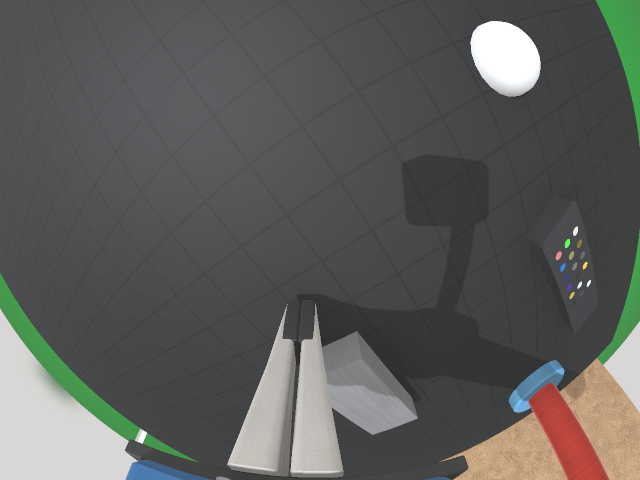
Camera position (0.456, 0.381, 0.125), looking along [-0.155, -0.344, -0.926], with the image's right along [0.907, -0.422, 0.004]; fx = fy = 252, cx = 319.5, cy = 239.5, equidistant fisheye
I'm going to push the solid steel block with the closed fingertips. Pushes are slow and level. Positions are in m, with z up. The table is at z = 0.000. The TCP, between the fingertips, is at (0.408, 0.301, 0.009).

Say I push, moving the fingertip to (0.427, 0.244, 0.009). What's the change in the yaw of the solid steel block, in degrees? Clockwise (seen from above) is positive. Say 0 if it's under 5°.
12

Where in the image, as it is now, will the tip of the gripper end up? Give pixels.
(365, 359)

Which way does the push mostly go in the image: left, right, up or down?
right

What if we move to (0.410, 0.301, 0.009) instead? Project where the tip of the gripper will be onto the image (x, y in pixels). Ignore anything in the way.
(305, 311)

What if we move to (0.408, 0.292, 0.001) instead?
(309, 315)

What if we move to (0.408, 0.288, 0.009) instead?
(311, 327)

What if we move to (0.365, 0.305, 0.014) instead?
(238, 332)
